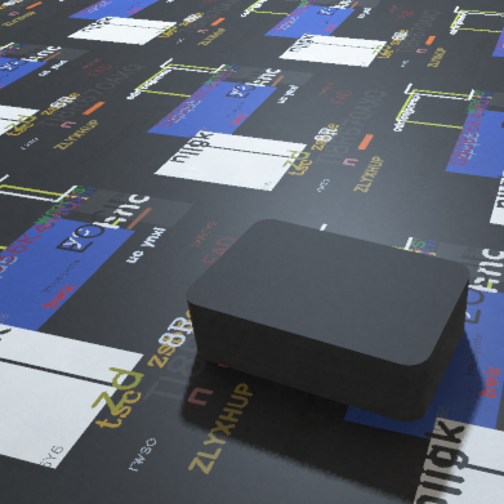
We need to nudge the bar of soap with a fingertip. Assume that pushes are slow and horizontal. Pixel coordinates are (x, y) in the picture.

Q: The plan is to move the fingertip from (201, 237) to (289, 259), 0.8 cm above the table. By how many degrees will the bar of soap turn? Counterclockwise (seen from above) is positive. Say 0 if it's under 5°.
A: -11
